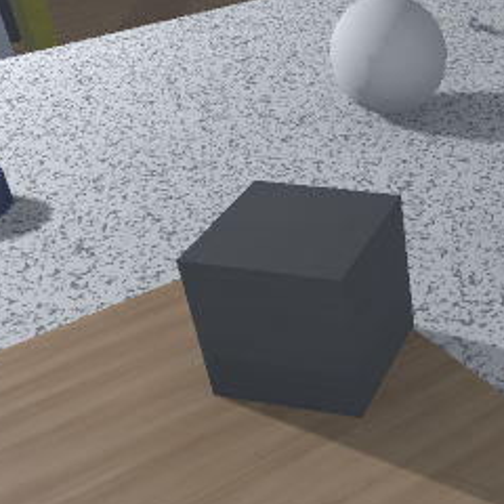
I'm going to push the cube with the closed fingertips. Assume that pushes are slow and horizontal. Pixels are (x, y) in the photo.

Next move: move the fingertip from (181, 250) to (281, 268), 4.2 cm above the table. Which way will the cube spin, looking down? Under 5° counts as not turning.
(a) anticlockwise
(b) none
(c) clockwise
b
